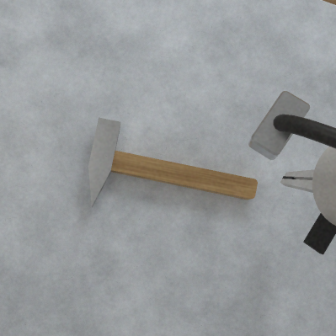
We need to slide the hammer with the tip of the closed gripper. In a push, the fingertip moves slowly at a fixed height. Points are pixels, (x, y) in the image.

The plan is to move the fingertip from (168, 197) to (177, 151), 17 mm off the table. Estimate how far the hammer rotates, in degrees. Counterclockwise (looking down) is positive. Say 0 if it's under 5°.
28
